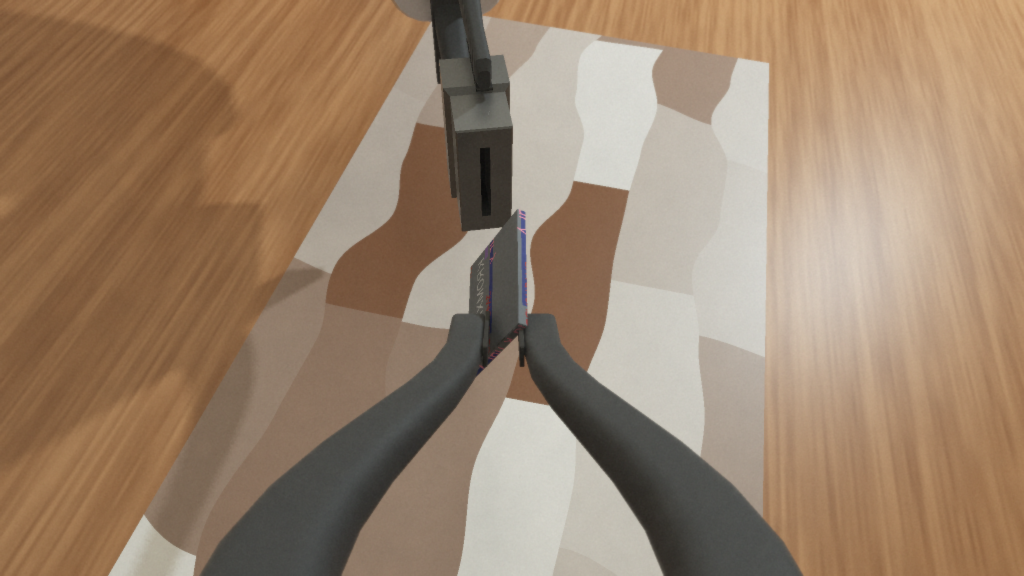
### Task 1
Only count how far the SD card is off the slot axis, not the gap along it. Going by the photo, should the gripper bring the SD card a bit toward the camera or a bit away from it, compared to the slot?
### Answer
A bit away from the camera, 2 mm.
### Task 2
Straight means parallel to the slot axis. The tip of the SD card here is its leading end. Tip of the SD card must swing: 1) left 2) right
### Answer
1
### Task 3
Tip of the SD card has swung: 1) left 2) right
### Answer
2
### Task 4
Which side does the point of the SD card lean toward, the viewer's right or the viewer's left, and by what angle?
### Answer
The viewer's right, 8.3°
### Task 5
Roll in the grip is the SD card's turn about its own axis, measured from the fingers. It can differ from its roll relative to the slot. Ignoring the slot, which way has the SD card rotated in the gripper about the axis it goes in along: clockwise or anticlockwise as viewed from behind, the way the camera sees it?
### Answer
clockwise
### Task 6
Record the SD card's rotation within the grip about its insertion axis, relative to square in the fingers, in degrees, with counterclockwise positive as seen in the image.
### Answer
-28.4°
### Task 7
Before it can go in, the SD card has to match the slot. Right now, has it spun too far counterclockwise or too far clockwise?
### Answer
clockwise
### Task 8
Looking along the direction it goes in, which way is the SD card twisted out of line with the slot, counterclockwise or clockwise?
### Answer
It's twisted 28.4° clockwise out of line.
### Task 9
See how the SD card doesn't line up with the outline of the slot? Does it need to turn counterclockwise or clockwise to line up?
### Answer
counterclockwise
